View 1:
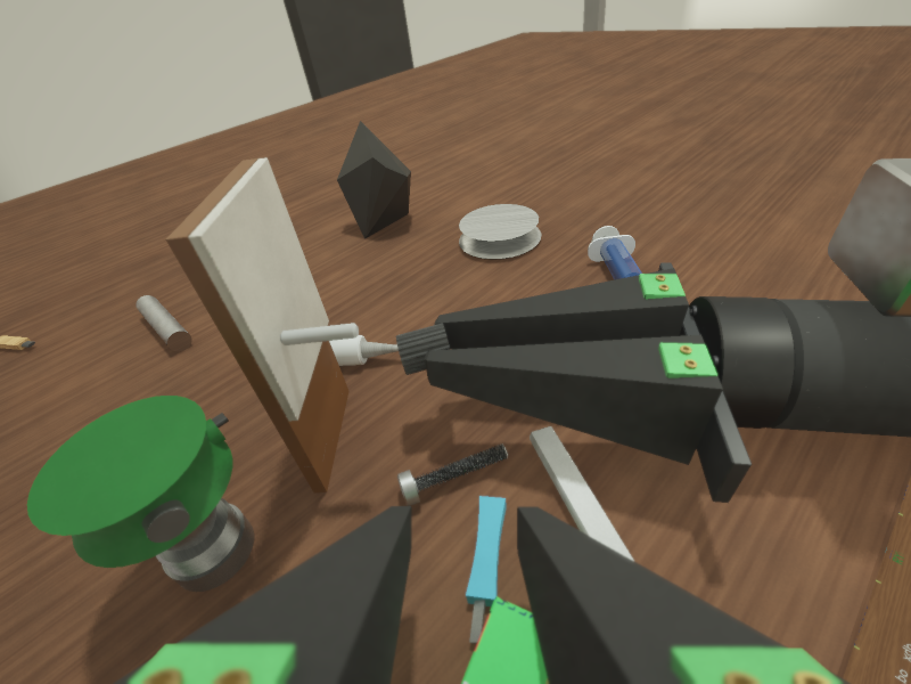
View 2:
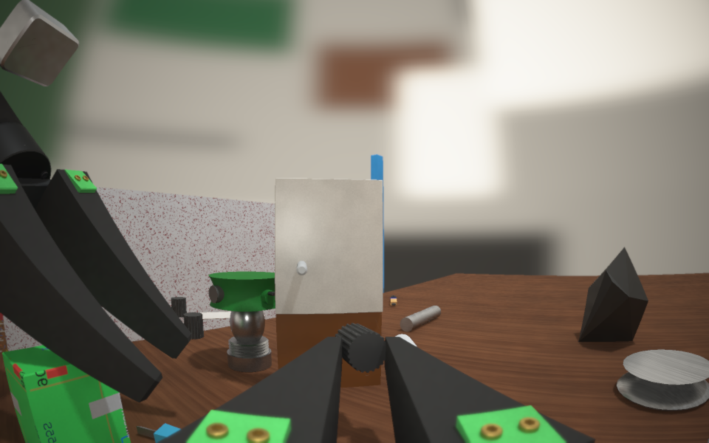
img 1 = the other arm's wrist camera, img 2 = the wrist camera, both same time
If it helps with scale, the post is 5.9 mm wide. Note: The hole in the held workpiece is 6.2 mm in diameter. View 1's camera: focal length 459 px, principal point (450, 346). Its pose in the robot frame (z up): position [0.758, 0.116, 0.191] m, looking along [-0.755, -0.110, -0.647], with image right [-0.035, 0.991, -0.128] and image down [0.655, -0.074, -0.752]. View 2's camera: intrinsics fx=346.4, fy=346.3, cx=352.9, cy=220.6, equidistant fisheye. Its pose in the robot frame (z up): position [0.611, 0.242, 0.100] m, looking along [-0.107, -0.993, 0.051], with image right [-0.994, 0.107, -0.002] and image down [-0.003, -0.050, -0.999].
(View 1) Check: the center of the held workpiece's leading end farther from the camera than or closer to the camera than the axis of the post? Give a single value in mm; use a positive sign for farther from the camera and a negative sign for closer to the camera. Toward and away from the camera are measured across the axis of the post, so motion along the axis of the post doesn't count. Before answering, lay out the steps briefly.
Leading end at (401, 355), post at (357, 330)
Gap along the axis ≈ 8.5 mm
Pushed straight on, it lands at (384, 357)
Its miss has a component of 23.9 px farther from the camera
Scale that way ≈ 0.55 px/mm
Offset = 23.9 / 0.55 = 43.5 mm
Answer: 43.5
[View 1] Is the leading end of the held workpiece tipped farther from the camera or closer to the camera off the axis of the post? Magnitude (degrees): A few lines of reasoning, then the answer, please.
If it were straight, the held workpiece would be seen about 79° from end-on
It's seen about 85° from end-on
Its back end leans 85 - 79 = 6° farther from the camera, so its leading end points closer to the camera
Answer: Closer, 6°
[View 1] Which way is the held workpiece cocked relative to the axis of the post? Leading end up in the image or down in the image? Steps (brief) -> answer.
Leading end at (401, 355)
20 mm back along its center line: (441, 344)
If it were straight, that would be at (442, 351)
The difference has a component of 6.5 px up in the image
At about 2.07 px/mm, that's 6.5 / 2.07 = 3.1 mm
Its back end leans asin(3.1 / 20) = 9° that way, so its leading end points down in the image
Answer: Down
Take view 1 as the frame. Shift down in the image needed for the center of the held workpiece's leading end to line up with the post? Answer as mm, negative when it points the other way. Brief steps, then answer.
Leading end at (401, 355), post at (357, 330)
Gap along the axis ≈ 8.5 mm
Pushed straight on, it lands at (384, 357)
Its miss has a component of 29.3 px down in the image
Scale that way ≈ 2.27 px/mm
Offset = 29.3 / 2.27 = 12.9 mm
Answer: -12.9
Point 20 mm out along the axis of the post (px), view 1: (407, 324)
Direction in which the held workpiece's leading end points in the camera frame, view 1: [-0.97, 0.26, -0.02]
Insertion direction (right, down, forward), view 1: [-0.99, 0.10, 0.08]
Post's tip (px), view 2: (301, 270)
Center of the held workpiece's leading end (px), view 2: (351, 341)
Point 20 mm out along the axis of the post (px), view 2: (302, 273)
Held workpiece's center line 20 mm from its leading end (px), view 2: (365, 350)
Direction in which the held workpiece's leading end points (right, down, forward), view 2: [-0.32, 0.11, 0.94]
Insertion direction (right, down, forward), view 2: [-0.15, 0.05, 0.99]
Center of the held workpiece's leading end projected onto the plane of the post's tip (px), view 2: (349, 337)
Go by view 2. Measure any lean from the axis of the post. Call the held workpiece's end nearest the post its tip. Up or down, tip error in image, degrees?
Down 3°
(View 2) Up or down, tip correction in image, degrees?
Up 3°
